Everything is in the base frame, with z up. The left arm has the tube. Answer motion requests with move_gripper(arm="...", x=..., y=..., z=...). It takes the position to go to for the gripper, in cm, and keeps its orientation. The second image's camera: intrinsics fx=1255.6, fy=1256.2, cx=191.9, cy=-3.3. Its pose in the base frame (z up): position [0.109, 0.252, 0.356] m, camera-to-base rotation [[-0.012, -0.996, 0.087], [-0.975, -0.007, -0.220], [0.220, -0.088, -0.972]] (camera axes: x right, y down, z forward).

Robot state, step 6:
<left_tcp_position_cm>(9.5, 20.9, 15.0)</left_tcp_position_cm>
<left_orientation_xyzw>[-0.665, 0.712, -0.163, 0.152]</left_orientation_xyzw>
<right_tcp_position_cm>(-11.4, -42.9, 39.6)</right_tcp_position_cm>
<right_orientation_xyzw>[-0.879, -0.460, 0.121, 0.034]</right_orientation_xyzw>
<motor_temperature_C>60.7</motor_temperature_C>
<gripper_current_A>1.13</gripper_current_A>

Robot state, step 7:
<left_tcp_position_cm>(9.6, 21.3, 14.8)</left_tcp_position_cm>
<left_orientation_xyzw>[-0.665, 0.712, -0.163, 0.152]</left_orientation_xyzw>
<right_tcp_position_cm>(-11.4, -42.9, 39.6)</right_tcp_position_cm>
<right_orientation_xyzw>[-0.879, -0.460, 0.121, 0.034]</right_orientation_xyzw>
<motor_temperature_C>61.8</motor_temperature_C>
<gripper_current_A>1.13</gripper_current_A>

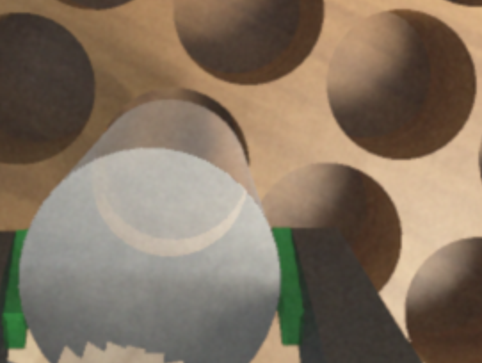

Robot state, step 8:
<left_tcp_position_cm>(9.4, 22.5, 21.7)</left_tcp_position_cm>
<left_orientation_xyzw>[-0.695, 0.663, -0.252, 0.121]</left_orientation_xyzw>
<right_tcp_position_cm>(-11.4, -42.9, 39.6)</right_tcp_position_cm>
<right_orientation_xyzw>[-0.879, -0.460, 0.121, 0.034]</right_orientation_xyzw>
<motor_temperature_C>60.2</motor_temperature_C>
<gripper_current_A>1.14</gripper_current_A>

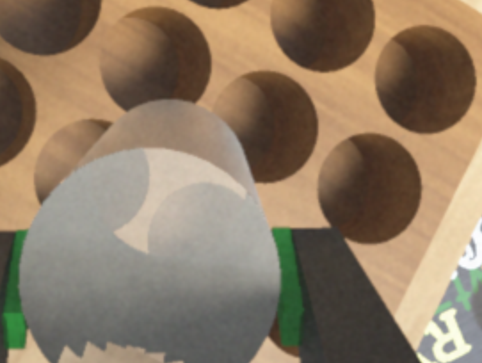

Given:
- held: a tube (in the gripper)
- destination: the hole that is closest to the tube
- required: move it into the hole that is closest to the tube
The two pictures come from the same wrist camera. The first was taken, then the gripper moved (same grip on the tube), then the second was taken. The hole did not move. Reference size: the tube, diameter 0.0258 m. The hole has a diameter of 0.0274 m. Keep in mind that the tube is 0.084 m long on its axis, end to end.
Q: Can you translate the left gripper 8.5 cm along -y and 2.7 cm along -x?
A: move_gripper(arm="left", x=6.7, y=14.0, z=21.7)

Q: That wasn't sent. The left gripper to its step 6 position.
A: move_gripper(arm="left", x=9.5, y=20.9, z=15.0)
